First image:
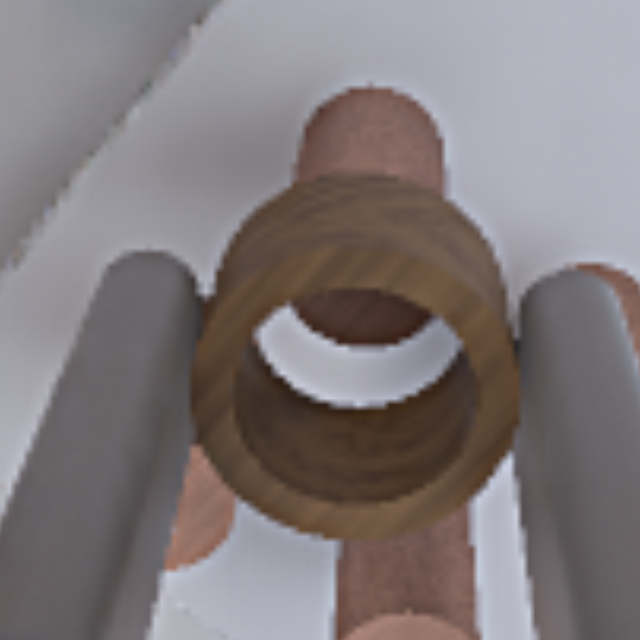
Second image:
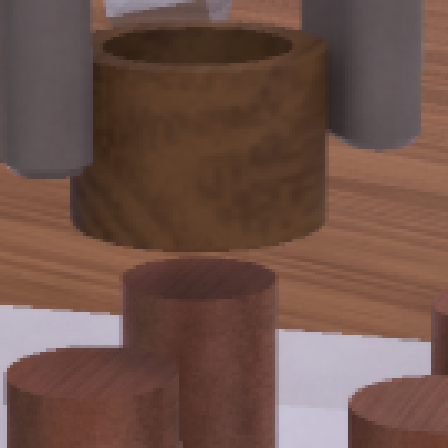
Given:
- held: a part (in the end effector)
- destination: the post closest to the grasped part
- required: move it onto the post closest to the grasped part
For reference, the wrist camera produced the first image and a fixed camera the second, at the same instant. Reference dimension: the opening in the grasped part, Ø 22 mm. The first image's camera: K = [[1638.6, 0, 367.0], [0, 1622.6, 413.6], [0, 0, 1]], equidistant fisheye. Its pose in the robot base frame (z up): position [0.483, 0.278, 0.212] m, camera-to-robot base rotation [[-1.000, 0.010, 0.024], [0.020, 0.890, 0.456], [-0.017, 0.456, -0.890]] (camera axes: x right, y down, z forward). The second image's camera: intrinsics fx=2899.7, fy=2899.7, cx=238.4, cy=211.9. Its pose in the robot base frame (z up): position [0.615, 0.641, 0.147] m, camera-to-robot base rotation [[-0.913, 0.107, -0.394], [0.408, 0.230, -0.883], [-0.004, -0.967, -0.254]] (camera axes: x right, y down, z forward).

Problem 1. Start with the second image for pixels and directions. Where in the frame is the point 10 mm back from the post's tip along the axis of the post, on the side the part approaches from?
(198, 195)
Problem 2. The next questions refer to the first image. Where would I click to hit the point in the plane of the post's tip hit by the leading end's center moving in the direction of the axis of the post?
(360, 281)
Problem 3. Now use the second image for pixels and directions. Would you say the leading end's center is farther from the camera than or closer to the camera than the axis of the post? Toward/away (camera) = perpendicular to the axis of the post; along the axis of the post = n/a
closer
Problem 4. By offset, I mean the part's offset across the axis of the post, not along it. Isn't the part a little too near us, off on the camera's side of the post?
Yes
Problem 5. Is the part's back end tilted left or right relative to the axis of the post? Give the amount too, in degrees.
0.1 deg right
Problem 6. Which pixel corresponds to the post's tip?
(199, 278)
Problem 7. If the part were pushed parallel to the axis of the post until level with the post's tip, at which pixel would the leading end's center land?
(199, 281)
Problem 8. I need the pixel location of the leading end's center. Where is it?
(198, 219)
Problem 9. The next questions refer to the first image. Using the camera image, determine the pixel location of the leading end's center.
(359, 309)
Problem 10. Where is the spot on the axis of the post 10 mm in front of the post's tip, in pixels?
(364, 307)
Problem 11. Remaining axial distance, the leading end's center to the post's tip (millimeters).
7.5 mm
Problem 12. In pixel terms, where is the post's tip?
(366, 270)
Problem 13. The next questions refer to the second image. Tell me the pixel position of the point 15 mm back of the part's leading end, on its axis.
(197, 92)
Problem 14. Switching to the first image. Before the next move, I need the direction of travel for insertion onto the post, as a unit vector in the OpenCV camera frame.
[0.02, -0.46, 0.89]
